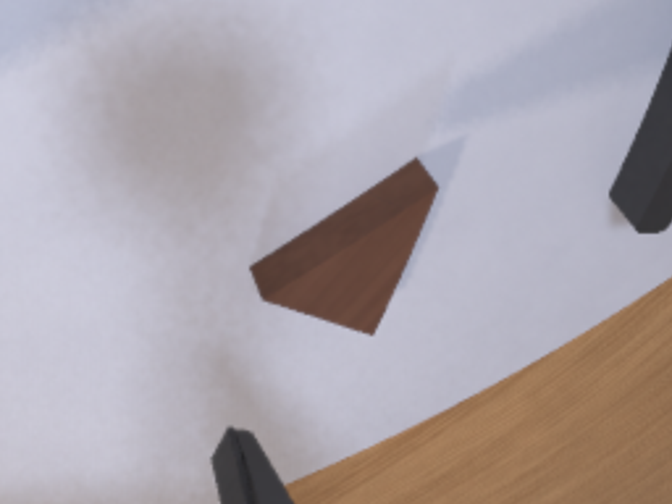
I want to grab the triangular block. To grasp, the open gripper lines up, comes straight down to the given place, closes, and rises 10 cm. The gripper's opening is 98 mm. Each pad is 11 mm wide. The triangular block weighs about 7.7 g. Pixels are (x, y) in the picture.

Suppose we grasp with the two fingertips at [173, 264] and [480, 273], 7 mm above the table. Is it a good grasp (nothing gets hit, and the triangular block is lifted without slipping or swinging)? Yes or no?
Yes
